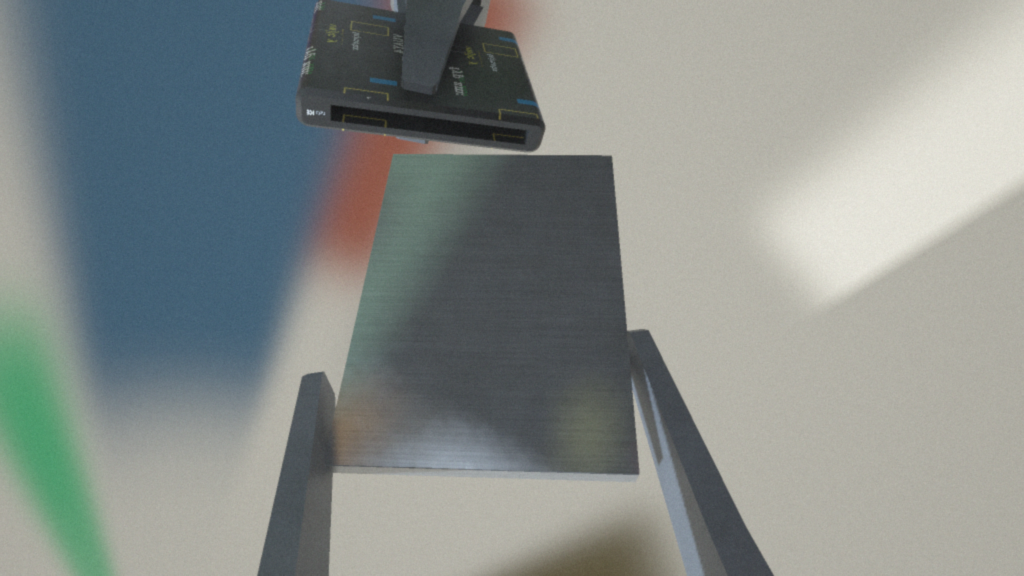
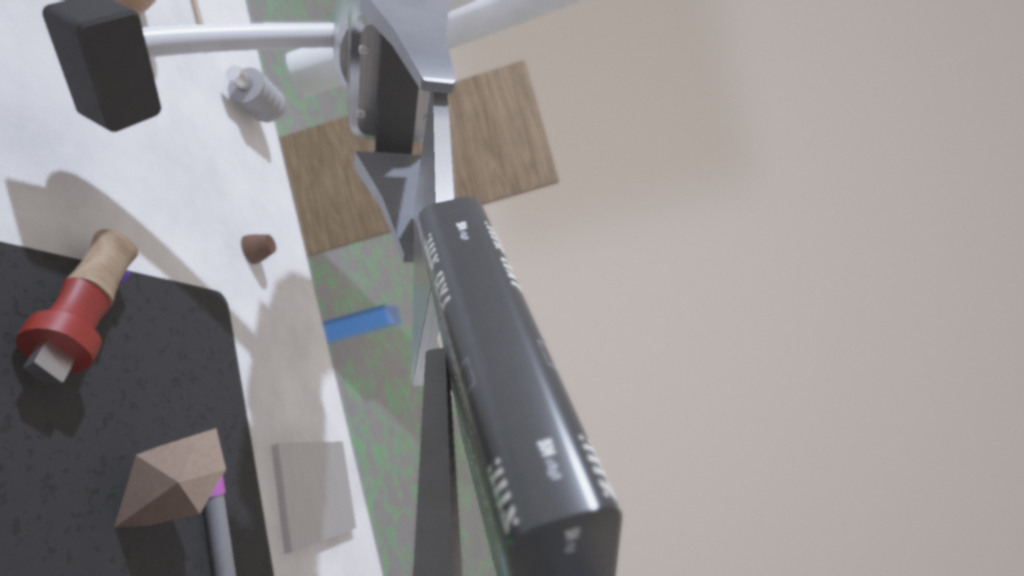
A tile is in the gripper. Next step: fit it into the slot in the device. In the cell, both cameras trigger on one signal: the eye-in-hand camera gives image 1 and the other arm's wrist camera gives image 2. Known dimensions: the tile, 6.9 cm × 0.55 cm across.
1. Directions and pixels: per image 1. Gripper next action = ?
Swing the tile's rear end 11 degrees right and 7 degrees to the near side, pivoting on its leading end. Twist it 15 degrees clockwise, as seen from its rear end. Shift the tile 21 mm left and 2 mm to the far side. Then slide it straight in.
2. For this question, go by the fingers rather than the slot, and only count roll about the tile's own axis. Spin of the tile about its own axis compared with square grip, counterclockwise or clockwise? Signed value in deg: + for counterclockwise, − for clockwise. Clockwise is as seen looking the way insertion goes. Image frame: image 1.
1
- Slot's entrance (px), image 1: [433, 125]
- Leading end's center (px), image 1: [502, 160]
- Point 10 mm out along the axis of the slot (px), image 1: [434, 141]
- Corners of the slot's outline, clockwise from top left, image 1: [330, 104], [529, 130], [525, 144], [330, 120]
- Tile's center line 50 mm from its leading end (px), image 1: [493, 289]
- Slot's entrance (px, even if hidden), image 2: [470, 343]
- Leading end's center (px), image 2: [431, 328]
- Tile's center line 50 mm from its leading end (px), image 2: [430, 223]
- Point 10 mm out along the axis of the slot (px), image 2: [462, 319]
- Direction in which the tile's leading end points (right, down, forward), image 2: [0.10, 0.74, -0.66]
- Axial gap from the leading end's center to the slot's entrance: 30 mm
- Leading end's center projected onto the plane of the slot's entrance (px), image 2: [449, 397]
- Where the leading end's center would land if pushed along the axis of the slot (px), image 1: [491, 112]
